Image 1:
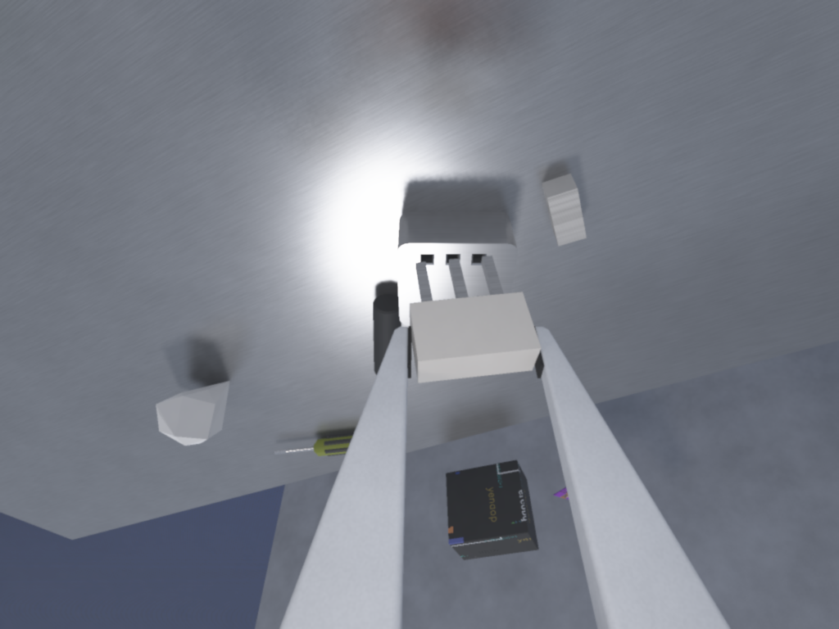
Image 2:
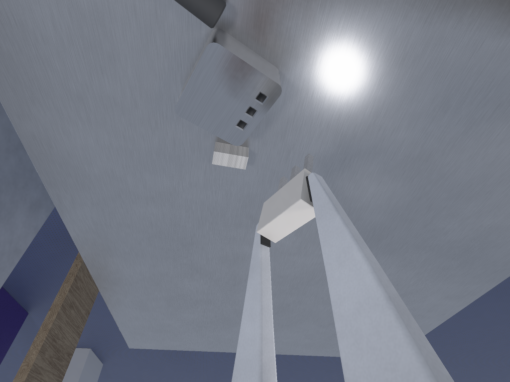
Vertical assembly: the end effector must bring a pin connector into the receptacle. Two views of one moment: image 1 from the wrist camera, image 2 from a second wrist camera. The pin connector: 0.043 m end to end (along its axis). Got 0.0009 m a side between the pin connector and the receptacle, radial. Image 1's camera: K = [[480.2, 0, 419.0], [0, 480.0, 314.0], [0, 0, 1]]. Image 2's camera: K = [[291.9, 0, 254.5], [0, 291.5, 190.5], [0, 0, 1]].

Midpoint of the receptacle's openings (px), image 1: x=452, y=259
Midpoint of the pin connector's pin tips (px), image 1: x=453, y=262
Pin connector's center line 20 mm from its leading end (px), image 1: x=464, y=306
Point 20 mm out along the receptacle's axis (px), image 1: x=455, y=288
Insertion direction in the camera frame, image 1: [0.00, -0.70, 0.72]
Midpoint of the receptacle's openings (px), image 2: x=251, y=112
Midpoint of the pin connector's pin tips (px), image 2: x=296, y=168
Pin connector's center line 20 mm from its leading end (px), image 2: x=292, y=191
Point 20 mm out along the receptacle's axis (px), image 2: x=250, y=128
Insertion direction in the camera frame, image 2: [0.00, -0.70, 0.72]
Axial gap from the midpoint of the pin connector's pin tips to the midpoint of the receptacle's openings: 41 mm
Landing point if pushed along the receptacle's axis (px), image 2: x=290, y=130
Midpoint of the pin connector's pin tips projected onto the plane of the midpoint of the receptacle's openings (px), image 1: x=448, y=201
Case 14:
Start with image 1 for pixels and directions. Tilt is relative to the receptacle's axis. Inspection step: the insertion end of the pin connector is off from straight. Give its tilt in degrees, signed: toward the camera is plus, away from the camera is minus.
10°
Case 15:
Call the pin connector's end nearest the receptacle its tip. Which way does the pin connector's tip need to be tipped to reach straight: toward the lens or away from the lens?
Away from the lens, by 10°.
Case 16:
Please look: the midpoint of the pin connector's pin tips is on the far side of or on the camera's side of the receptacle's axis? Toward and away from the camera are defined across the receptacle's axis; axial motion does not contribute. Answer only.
Camera's side
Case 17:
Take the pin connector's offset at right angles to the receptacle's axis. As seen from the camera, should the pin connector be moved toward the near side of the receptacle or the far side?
far
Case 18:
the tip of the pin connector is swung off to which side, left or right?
left
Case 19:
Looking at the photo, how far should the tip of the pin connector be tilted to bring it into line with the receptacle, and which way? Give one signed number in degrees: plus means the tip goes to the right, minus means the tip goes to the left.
6°
